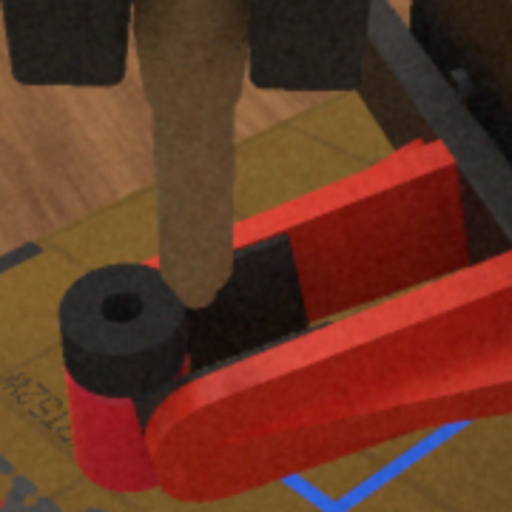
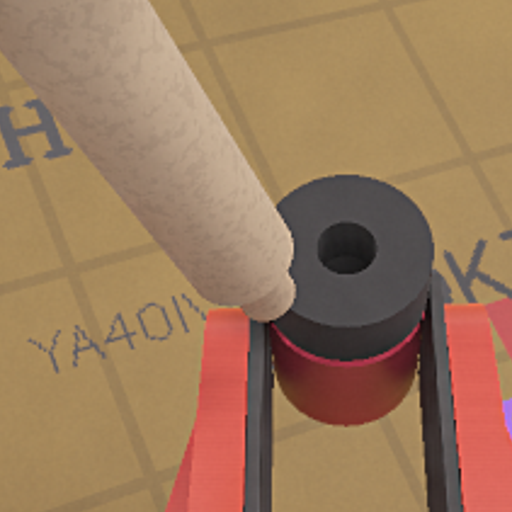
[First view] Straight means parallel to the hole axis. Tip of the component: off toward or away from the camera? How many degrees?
Away, 17°
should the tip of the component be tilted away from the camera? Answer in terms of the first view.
no
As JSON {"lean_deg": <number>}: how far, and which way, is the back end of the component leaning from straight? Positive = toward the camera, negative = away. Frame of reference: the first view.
{"lean_deg": 17}
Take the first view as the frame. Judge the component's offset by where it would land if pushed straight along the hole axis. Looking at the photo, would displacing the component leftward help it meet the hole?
Yes
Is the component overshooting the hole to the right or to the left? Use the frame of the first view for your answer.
right
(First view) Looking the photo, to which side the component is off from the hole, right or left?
Right
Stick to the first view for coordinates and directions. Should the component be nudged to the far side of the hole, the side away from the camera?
Yes
